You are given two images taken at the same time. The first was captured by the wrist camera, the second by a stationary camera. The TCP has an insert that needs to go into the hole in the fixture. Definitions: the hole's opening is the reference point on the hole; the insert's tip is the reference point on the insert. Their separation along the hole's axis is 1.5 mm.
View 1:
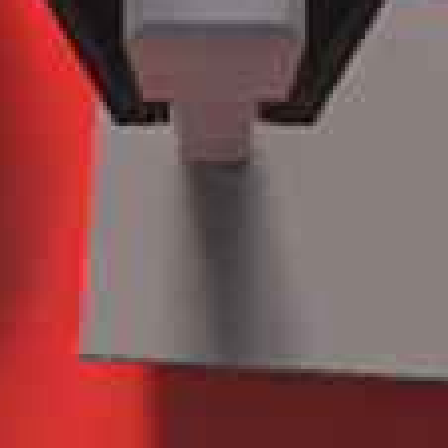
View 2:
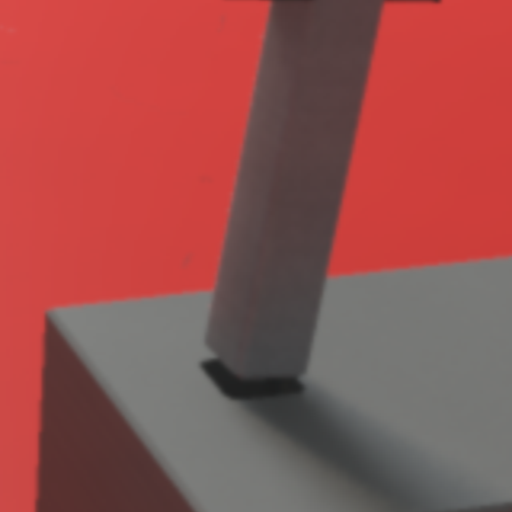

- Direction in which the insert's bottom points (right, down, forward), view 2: [-0.14, 0.95, 0.29]
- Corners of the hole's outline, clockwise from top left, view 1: [183, 92], [254, 96], [249, 167], [178, 163]
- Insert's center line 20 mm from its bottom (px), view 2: [297, 146]
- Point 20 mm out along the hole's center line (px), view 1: [189, 101]
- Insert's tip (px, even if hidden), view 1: [214, 128]
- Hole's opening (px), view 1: [216, 129]
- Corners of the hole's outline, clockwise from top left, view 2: [194, 360], [274, 351], [310, 391], [228, 401]
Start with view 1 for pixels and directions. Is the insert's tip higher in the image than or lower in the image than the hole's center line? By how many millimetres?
0.1 mm lower
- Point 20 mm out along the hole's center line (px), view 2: [267, 163]
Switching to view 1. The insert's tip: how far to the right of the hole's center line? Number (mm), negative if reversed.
0.0
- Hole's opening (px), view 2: [251, 376]
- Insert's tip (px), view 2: [253, 361]
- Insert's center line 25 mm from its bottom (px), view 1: [214, 93]
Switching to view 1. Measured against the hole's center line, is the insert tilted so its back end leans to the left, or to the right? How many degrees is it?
7 degrees right
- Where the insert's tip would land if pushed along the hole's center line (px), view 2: [252, 376]
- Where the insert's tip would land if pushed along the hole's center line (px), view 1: [216, 130]
